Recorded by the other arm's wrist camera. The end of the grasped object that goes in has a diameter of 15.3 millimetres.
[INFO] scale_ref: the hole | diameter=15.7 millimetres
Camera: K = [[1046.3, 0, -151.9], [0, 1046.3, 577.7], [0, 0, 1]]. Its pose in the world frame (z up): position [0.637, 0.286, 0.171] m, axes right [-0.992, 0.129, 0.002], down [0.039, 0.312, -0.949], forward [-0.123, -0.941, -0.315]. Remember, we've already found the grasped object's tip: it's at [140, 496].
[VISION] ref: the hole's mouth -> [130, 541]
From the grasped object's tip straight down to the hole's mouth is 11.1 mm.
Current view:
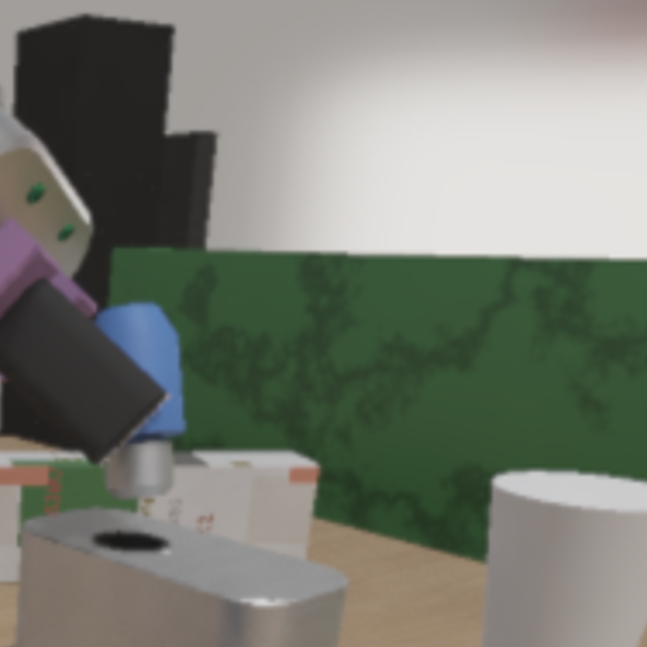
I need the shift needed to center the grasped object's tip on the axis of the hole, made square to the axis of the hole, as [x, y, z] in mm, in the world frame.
[1.1, -1.2, 0.0]
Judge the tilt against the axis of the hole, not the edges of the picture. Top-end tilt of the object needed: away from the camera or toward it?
The top end needs tilting 15° toward the camera.
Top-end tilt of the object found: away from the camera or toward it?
The top end is tilted 15° away from the camera.
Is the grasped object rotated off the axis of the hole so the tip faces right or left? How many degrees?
right, 9°
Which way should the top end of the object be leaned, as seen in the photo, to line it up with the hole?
Right
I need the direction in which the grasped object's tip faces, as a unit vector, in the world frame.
[-0.04, 0.30, -0.95]
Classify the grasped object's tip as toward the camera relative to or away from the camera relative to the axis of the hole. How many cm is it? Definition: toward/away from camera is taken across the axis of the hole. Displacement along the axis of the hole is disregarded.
Can't tell exactly from this view: probably between 0.90 cm toward and 0.40 cm away. I'd look again from closer, or from another side.
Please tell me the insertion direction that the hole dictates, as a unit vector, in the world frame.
[0.00, 0.00, -1.00]
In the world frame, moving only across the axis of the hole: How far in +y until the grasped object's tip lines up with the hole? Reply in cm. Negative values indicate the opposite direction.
-0.12
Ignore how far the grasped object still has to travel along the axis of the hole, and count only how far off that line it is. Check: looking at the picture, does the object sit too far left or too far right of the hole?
Too far right
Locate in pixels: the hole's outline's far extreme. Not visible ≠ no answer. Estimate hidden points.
[131, 532]
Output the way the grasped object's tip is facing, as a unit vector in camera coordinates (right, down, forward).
[0.08, 1.00, 0.02]
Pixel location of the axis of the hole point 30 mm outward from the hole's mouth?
[141, 414]
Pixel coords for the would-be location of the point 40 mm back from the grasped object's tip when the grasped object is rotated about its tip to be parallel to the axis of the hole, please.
[157, 319]
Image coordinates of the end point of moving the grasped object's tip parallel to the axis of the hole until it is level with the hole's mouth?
[136, 542]
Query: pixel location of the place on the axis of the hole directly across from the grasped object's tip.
[134, 495]
